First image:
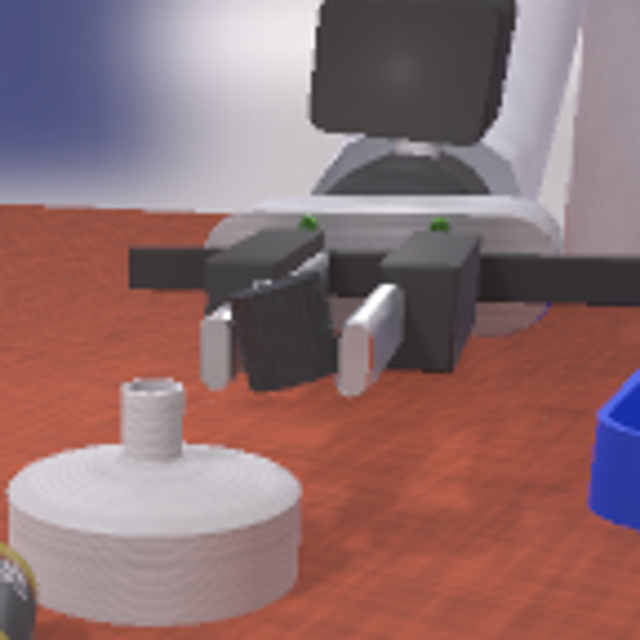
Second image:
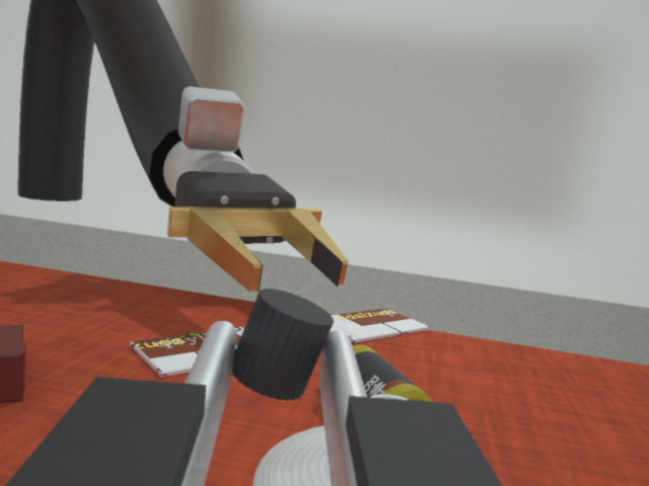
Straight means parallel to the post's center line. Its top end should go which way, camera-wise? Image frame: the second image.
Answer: Toward the camera.
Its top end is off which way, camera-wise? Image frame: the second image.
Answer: Away from the camera.
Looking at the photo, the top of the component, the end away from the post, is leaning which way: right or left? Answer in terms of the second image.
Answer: right
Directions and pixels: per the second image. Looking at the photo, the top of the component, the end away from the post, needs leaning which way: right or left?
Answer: left
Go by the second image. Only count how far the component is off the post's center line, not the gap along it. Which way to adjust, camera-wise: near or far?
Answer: Far.
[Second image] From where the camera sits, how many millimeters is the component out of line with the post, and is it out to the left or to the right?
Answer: 30.3 mm, to the left
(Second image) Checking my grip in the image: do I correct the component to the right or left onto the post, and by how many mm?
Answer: Right, 30.3 mm
